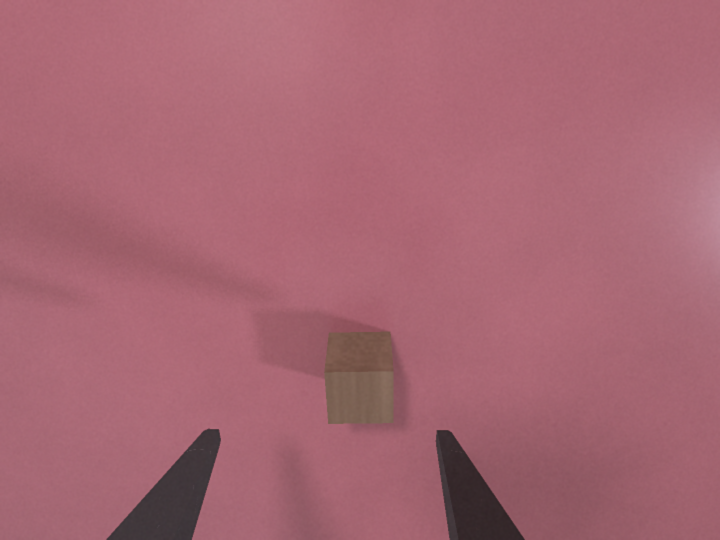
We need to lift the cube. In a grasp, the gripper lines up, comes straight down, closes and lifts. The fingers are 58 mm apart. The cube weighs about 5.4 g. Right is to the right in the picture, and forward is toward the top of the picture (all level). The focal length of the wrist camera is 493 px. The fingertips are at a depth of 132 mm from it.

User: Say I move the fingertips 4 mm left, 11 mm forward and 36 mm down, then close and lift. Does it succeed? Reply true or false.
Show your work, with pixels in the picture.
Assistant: Open fingertips: [232, 325] and [412, 326]
Their height above the table: 5 mm
Way in: clear.
Between the pads: nothing. They close 3 mm to the side of it.
Answer: false
